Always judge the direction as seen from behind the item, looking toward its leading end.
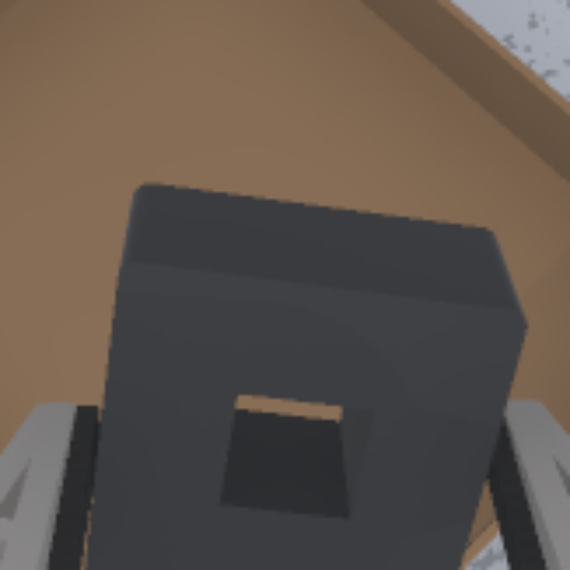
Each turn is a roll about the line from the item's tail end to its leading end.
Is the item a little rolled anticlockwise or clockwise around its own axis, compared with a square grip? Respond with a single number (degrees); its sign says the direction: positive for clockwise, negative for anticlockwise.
+8.6
